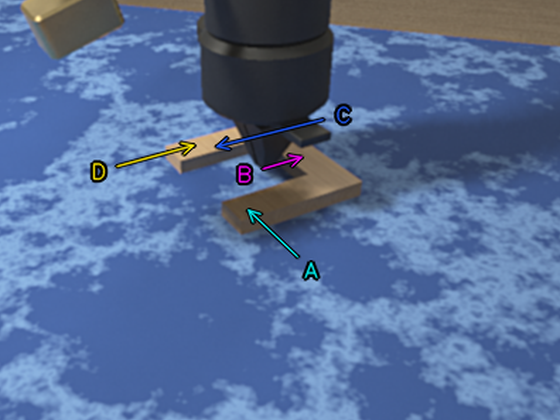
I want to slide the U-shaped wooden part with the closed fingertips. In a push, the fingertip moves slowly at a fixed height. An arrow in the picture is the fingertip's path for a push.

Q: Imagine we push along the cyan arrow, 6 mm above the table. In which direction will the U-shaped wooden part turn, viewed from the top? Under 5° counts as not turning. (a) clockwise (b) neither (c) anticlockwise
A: a
